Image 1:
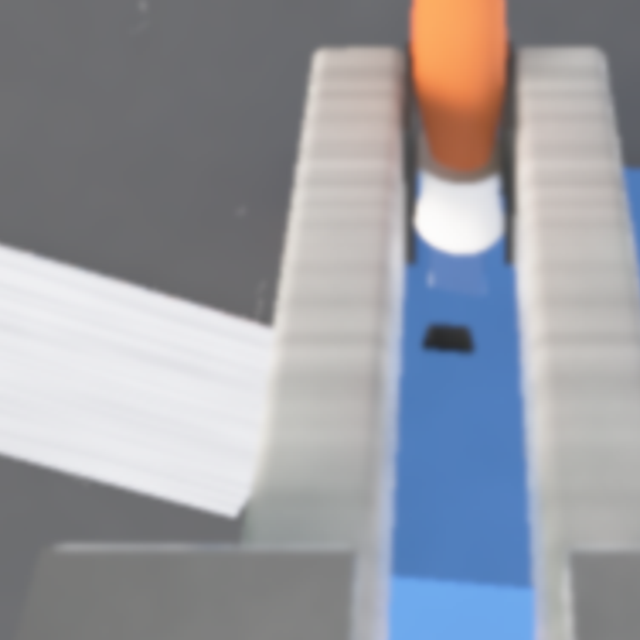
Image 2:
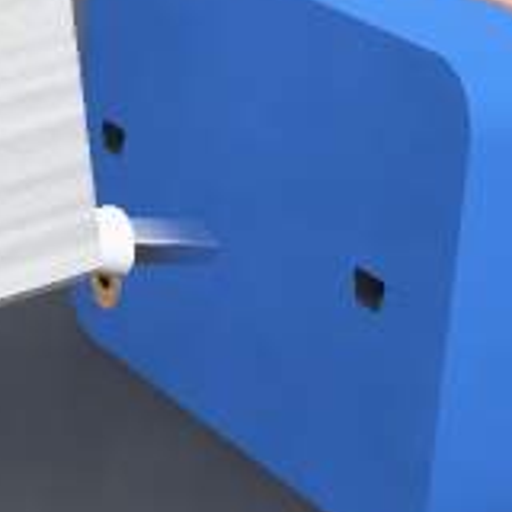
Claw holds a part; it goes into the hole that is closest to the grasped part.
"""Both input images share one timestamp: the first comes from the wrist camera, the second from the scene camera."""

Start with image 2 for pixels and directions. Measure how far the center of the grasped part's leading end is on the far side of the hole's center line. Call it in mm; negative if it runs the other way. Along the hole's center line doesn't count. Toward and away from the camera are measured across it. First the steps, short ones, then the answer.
Image 2: tip at (204, 243), hole at (368, 290)
Image 1: tip at (460, 279), hole at (448, 338)
Let g be the gap along the axis, d the offset away from image 2's camera, and s the offset downward in image 2
s ≈ -7.3 mm
In image 2 it looks 17.8 mm out along the axis: 0.85 g + 0.52 d + 0.01 s = 17.8
In image 1 it looks 0.6 mm across the axis (right is positive): 0.92 d - 0.39 s = 0.6
Solving: g = 22.5 mm, d = -2.4 mm
So: -2.4
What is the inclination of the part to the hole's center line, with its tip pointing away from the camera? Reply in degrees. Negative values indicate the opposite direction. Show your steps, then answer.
If it were straight, the part would be seen about 62° from end-on
It's seen about 56° from end-on
Its tail end leans 62 - 56 = 6° closer to the camera, so its tip points farther from the camera
So: 6
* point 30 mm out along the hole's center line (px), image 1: (465, 181)
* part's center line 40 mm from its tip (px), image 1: (459, 55)
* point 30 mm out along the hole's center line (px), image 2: (141, 314)
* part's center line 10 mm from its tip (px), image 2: (129, 242)
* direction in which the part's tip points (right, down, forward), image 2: [0.85, -0.04, 0.53]
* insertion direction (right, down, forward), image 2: [0.89, -0.13, 0.43]
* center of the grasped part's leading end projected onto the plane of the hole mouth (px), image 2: (373, 227)
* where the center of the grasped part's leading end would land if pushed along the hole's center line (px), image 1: (447, 393)
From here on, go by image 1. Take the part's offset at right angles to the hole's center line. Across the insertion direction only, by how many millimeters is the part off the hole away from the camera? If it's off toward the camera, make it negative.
-7.7 mm
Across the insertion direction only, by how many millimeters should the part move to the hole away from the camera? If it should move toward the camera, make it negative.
+7.7 mm
